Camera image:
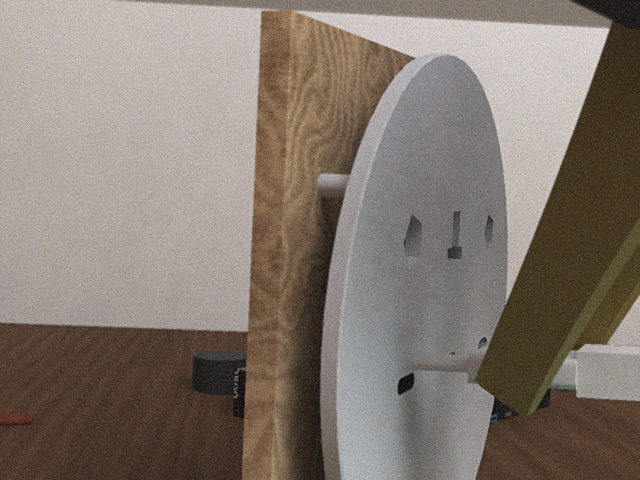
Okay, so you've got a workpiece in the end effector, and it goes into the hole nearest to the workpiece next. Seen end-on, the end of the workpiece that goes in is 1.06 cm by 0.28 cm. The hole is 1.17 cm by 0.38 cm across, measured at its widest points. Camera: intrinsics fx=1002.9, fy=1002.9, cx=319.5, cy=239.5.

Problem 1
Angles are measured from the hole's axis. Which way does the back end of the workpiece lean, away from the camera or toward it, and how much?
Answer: Away from the camera, 2 degrees.

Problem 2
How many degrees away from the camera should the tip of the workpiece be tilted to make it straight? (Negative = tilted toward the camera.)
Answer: 2°

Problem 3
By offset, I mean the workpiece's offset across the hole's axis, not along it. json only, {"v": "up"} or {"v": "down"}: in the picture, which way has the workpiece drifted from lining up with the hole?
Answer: {"v": "up"}

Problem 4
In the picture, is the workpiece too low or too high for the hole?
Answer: It's too high in the picture.

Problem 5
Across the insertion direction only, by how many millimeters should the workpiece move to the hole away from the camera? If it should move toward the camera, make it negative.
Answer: +1.8 mm

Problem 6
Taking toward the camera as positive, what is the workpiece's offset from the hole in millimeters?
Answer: 1.8 mm

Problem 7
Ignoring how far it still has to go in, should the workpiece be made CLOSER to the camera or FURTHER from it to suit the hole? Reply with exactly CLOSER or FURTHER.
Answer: FURTHER

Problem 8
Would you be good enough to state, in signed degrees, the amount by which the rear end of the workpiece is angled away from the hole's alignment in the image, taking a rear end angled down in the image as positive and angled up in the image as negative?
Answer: -4°

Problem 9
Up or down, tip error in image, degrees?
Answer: Down 4°
